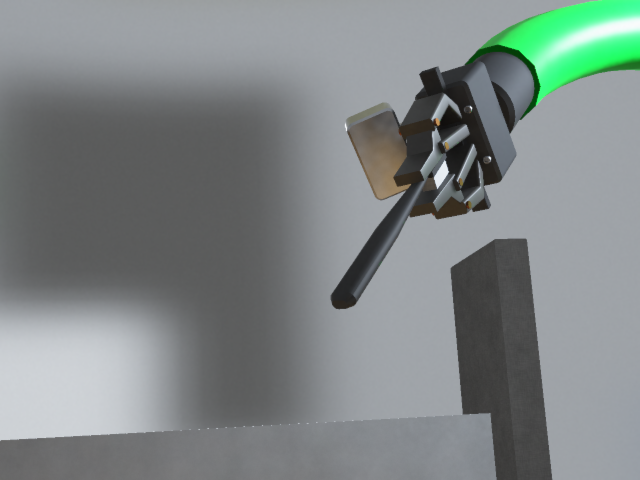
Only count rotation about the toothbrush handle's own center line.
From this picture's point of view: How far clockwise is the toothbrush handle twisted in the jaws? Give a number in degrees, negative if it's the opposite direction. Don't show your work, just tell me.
+7

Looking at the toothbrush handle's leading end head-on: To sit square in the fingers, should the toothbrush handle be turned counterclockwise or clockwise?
counterclockwise

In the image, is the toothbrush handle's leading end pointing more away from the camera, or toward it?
toward
